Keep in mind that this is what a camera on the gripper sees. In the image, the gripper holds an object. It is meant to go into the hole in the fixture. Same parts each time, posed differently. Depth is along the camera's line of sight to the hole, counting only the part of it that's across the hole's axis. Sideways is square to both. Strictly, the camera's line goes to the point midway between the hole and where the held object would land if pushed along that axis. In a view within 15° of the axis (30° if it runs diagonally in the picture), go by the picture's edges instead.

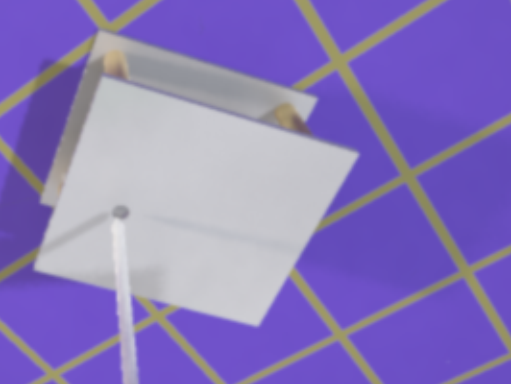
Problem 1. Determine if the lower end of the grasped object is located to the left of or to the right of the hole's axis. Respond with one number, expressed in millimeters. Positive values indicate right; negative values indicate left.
-0.8

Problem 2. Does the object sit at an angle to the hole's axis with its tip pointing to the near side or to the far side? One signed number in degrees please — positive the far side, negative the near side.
0

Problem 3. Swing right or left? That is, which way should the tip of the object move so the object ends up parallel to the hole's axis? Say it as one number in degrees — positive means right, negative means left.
0

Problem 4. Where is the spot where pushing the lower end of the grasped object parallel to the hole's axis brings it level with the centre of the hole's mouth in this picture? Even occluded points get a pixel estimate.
(116, 209)

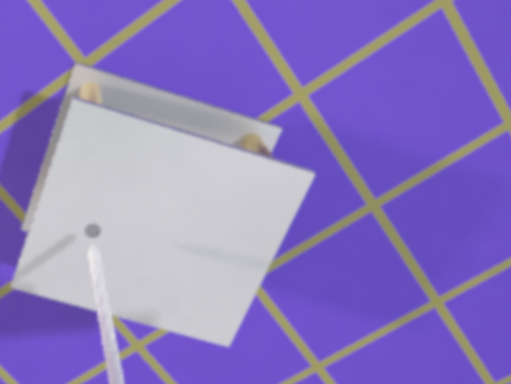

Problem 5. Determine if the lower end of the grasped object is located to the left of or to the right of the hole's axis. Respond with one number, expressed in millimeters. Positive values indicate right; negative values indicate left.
-0.1

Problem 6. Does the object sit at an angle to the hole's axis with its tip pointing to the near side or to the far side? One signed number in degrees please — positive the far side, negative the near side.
0

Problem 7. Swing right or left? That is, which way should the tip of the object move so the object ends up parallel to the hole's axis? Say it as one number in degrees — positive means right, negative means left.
5

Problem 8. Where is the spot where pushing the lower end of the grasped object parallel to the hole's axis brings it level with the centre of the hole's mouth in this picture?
(92, 225)

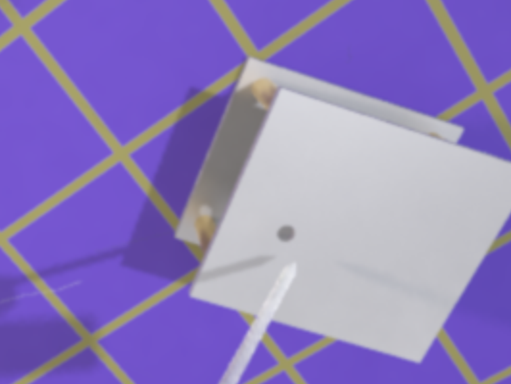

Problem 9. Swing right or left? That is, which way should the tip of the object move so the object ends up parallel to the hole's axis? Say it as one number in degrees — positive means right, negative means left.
-25

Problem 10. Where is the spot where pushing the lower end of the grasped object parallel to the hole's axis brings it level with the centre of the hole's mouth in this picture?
(287, 249)
